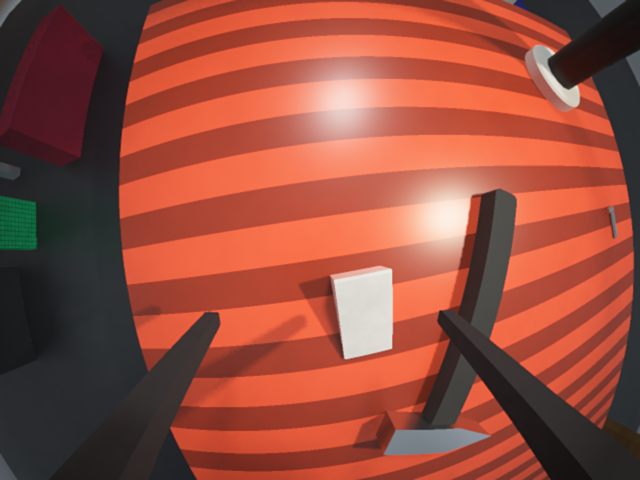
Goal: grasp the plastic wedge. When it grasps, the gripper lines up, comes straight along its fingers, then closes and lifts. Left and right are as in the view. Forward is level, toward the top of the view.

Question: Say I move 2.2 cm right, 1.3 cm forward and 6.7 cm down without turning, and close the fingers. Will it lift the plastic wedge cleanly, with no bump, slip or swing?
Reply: Yes

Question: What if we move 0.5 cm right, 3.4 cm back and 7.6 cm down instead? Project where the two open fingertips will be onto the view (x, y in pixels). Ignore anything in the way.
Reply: [264, 336] and [392, 334]

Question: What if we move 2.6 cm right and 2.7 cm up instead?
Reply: [274, 344] and [523, 322]

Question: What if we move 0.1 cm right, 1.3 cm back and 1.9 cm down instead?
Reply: [236, 333] and [420, 330]

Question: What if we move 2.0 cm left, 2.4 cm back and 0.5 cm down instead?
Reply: [188, 361] and [388, 366]
